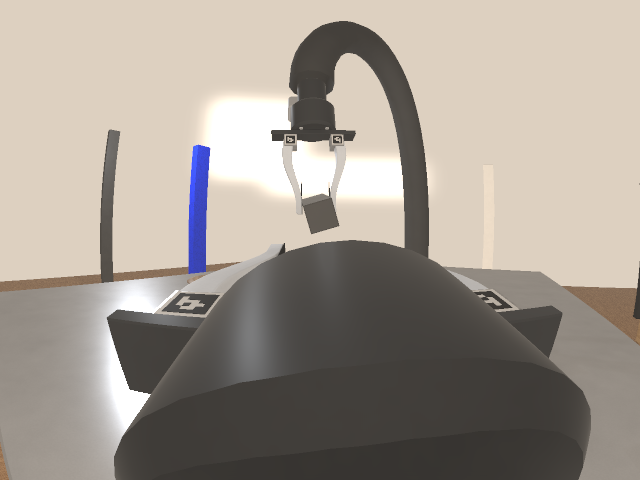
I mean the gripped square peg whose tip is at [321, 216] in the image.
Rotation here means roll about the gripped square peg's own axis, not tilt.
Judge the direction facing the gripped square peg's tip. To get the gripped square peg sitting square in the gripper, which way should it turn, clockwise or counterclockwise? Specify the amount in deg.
16° clockwise

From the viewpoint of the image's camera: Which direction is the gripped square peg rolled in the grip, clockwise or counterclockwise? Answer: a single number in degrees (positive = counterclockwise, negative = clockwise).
+16
